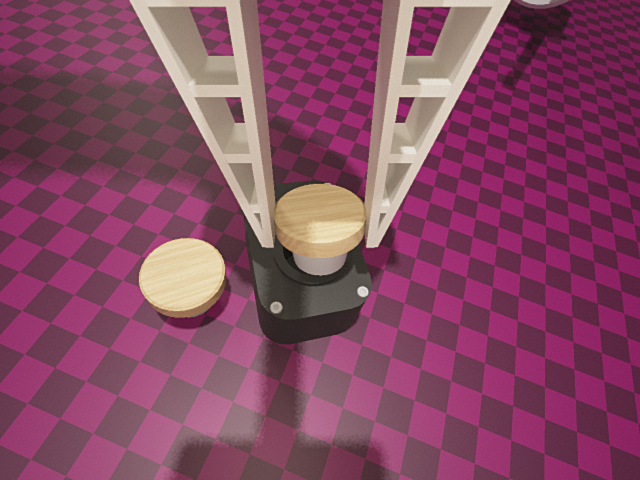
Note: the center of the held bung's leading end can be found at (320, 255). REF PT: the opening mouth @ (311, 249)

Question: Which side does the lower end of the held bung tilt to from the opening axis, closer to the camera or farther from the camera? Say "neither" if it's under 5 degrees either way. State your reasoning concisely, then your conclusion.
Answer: If it were straight, the held bung would be seen about 31° from end-on
It's seen about 44° from end-on
Its rear end leans 44 - 31 = 13° farther from the camera, so its lower end points closer to the camera
Answer: Closer
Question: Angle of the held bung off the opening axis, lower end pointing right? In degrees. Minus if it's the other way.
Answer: 10
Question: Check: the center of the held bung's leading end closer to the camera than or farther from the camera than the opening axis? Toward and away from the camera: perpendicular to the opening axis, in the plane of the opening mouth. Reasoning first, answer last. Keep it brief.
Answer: Lower end at (320, 255), opening at (311, 249)
Gap along the axis ≈ 2.9 mm
Pushed straight in, it lands at (319, 259)
Its miss has a component of 8.2 px closer to the camera
Scale that way ≈ 2.13 px/mm
Offset = 8.2 / 2.13 = 3.8 mm
Answer: Closer
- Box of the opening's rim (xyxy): [282, 225, 340, 275]
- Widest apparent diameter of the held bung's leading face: 52 px
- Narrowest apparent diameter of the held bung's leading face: 37 px
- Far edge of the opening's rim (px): (317, 226)
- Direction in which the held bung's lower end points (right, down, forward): [0.00, 0.73, 0.69]
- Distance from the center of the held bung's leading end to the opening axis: 5.3 mm
